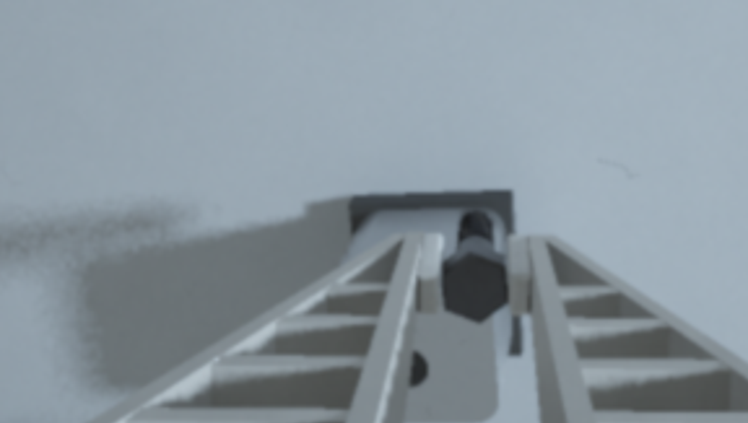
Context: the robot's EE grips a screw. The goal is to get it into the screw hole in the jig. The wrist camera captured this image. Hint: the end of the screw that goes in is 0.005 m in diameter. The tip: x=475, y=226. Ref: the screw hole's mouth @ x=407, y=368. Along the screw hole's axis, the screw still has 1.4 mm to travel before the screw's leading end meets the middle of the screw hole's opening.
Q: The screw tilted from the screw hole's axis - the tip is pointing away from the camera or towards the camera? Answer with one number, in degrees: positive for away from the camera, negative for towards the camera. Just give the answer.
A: 7.0
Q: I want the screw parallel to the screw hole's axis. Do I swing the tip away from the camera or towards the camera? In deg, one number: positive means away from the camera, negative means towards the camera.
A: -7.0
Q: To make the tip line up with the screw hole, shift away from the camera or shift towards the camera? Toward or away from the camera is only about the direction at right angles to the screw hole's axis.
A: Away
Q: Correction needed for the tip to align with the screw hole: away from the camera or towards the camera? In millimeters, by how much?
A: Away, 25.0 mm
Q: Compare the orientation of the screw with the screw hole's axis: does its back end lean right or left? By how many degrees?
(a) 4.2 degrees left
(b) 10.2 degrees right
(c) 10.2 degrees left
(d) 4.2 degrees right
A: d
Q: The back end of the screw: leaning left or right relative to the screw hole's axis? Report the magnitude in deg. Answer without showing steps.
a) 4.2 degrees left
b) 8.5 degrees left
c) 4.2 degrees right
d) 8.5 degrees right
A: c
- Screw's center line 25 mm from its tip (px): x=474, y=287
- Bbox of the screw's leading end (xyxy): [458, 209, 493, 243]
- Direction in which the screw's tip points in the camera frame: [-0.03, -0.21, 0.98]
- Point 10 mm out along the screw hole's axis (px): x=395, y=403
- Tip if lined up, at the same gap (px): x=405, y=373
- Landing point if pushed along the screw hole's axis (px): x=476, y=223
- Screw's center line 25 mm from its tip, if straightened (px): x=452, y=305
